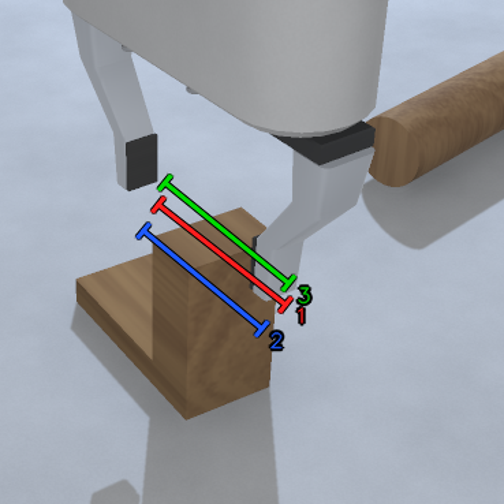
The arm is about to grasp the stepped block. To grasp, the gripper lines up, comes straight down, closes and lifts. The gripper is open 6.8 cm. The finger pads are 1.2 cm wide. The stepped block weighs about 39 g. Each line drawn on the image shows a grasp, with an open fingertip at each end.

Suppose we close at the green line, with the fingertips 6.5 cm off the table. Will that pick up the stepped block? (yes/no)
no
